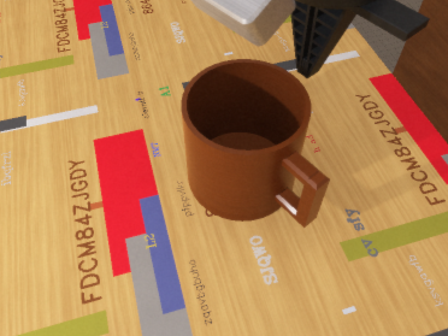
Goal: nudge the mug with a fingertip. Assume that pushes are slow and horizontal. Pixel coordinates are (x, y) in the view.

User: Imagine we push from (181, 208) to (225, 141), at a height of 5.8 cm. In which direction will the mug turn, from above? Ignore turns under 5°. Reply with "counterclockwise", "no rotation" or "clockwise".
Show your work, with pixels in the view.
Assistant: In the view, it goes mostly up.
The center of mass is at (248, 152). Projected to the push's height, it's at (249, 131).
The push's line passes left of the center of mass.
Pushing up, left of the center of mass, turns it clockwise.
Answer: clockwise
